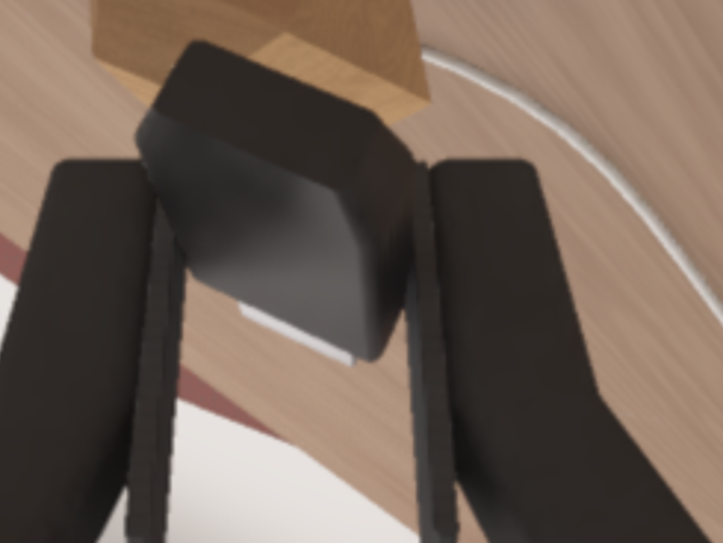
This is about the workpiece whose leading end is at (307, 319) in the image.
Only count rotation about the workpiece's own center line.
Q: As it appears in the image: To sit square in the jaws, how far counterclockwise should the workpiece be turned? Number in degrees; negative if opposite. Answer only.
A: 26

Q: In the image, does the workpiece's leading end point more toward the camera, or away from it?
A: Away

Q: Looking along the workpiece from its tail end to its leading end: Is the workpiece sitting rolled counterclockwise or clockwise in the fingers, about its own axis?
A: Clockwise
